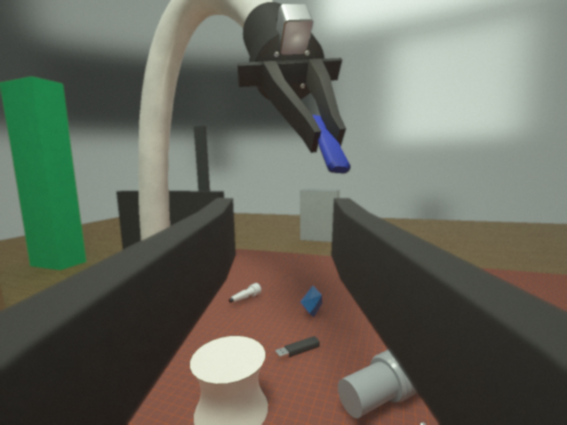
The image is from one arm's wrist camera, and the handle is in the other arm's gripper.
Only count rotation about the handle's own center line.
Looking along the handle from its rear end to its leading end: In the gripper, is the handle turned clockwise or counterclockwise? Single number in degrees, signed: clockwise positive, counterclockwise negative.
-7

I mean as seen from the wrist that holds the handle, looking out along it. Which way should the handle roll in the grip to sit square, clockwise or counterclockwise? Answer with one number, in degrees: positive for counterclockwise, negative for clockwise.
-7

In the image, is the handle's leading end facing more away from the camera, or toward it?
Toward

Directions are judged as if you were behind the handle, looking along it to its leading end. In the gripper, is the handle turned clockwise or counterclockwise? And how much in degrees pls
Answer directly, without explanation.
Counterclockwise, 7°
